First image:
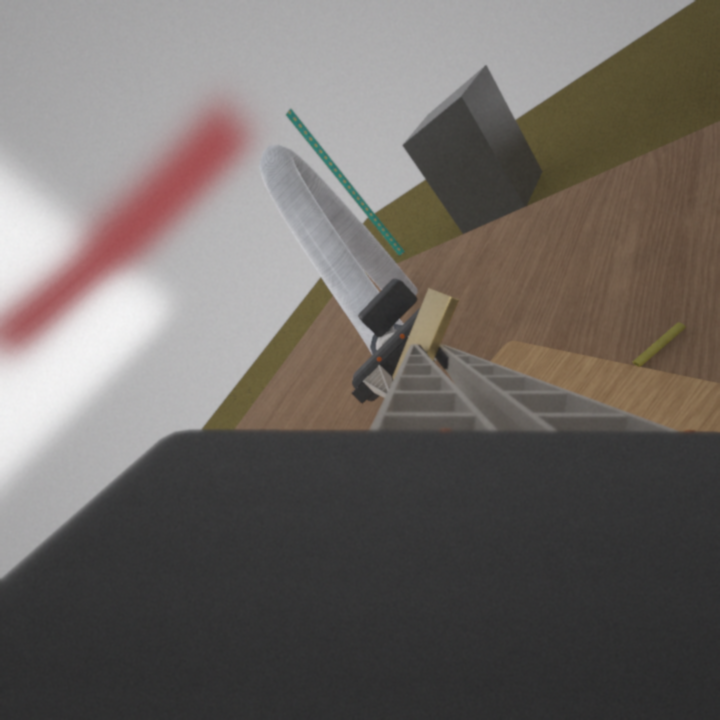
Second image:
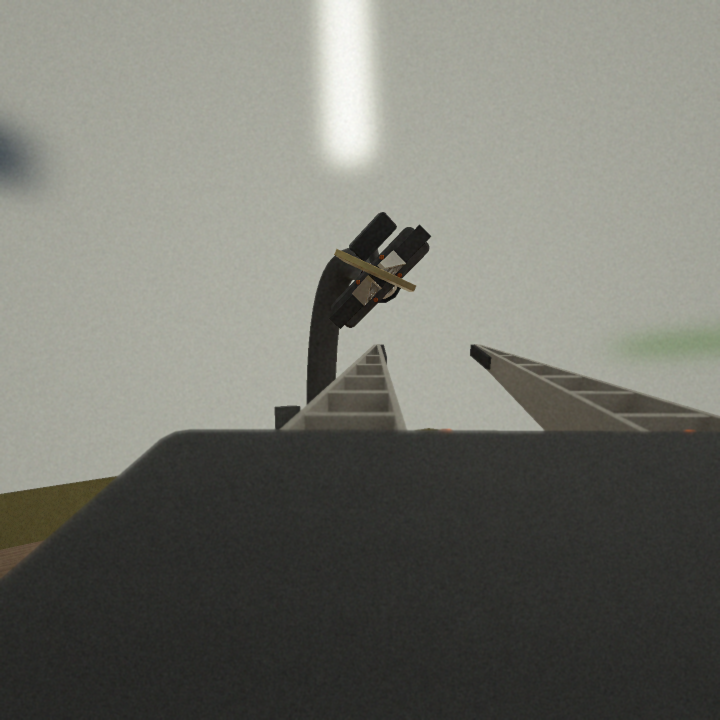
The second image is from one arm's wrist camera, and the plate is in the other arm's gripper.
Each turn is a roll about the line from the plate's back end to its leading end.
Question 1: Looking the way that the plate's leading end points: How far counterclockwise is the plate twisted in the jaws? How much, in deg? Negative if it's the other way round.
-20.0
